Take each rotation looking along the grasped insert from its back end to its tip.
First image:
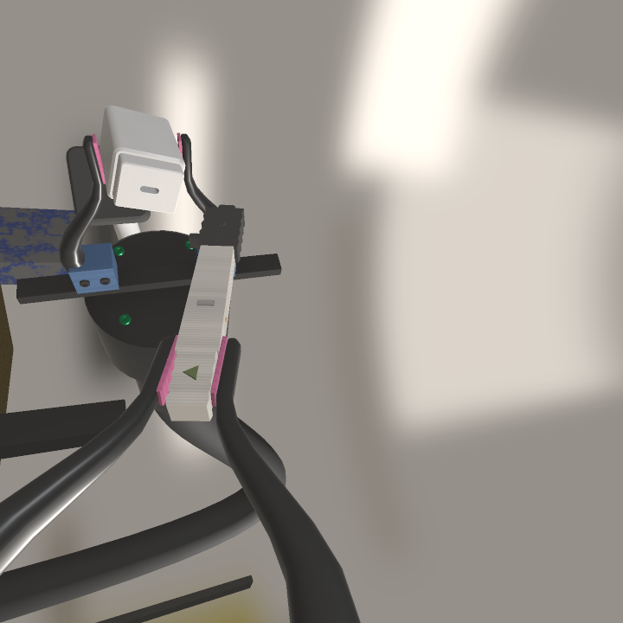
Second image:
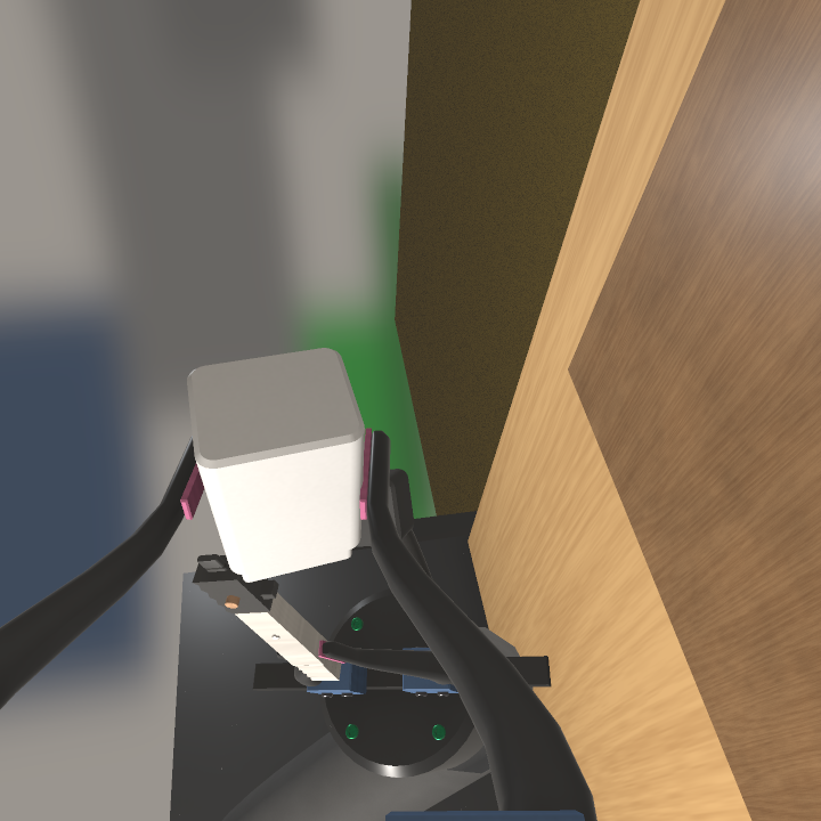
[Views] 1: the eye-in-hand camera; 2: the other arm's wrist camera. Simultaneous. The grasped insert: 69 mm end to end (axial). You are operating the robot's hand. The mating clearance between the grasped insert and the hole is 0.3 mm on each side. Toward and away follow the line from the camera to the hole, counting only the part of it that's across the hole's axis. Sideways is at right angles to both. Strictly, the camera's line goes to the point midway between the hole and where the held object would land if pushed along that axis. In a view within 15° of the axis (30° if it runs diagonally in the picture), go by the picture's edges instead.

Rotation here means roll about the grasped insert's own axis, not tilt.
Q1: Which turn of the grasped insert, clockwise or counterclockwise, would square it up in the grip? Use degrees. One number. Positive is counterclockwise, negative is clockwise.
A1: 0

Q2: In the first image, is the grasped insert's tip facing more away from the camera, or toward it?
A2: Away
